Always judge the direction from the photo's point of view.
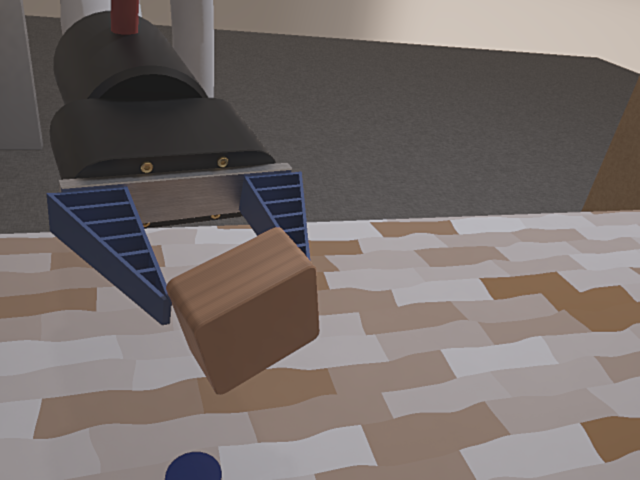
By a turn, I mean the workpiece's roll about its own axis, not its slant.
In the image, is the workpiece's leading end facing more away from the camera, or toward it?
Toward
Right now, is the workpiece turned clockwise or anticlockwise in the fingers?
Anticlockwise
